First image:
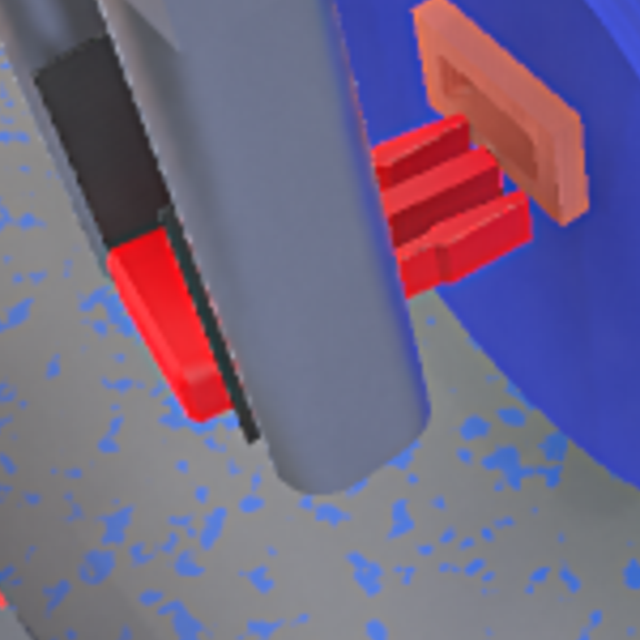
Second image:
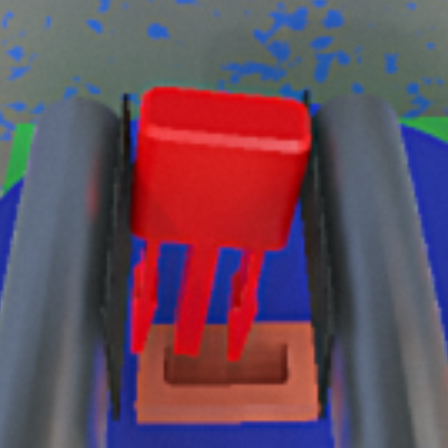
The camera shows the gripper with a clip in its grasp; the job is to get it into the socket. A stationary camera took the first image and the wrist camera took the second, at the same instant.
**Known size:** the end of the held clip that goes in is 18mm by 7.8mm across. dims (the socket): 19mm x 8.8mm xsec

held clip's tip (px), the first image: (496, 174)
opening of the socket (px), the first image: (487, 118)
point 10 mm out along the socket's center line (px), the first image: (420, 160)
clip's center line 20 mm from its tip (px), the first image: (345, 246)
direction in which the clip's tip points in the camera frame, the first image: [0.84, -0.42, 0.33]
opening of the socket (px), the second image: (227, 363)
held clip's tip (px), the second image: (185, 337)
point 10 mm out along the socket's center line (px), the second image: (227, 320)
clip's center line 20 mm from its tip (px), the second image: (203, 246)
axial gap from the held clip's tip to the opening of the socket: 3.7 mm
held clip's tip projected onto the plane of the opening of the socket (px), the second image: (186, 353)
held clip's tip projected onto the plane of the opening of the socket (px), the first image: (520, 159)

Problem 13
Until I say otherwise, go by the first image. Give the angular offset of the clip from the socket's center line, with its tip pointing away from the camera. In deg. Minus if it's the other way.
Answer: -4

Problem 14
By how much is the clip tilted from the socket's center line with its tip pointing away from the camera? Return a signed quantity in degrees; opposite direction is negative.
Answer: -4

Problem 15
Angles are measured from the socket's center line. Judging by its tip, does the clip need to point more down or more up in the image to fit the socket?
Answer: up

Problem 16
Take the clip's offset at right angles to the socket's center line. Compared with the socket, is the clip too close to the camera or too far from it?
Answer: Too close

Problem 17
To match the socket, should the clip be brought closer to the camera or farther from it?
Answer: Farther
